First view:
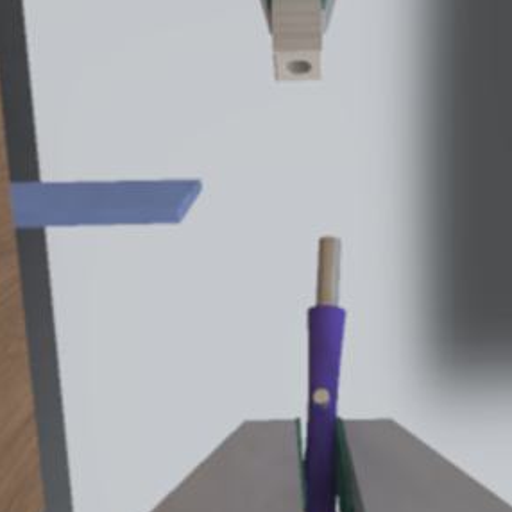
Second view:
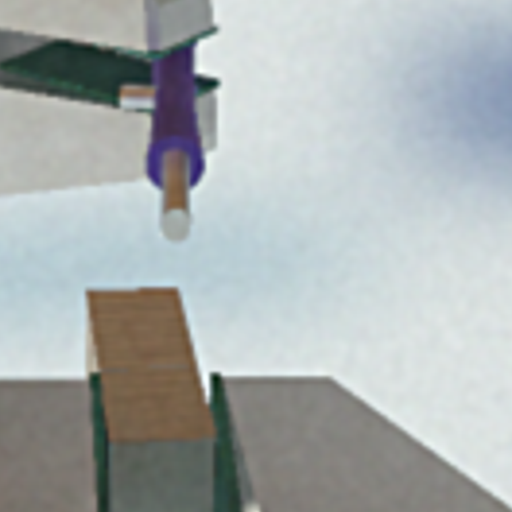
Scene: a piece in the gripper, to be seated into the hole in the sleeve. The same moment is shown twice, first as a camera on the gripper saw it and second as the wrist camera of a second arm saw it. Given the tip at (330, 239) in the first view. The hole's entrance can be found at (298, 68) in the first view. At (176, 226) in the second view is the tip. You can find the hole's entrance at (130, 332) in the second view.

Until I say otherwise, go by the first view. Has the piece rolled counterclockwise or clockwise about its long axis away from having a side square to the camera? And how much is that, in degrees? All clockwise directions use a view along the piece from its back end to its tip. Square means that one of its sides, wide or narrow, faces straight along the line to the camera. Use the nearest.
Hard to tell from this view: probably between 20° clockwise and 9° counterclockwise. I'd look again from closer, or from another side.

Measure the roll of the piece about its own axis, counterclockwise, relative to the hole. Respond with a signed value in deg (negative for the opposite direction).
0

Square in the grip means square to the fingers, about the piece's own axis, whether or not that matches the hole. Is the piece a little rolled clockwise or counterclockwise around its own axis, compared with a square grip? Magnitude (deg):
counterclockwise, 5°

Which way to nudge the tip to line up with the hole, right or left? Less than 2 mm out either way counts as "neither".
left

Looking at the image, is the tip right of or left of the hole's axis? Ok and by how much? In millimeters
right, 4.4 mm

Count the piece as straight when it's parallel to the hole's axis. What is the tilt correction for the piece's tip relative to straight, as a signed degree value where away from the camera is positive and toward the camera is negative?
+6°

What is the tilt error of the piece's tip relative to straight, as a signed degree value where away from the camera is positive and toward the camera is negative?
-6°

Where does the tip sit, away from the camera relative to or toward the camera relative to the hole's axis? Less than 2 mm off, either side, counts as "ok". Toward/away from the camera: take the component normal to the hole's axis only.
away

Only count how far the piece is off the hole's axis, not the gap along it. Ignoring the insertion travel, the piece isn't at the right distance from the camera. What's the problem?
It's too far from the camera.
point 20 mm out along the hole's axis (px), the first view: (300, 166)
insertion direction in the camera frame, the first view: [-0.03, -0.92, 0.38]
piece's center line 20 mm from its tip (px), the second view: (174, 132)
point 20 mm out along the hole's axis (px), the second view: (110, 228)
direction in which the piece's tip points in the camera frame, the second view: [0.01, 0.51, -0.86]
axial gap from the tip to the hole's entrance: 29.8 mm
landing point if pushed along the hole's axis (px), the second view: (216, 377)
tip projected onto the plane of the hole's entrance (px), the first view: (324, 94)
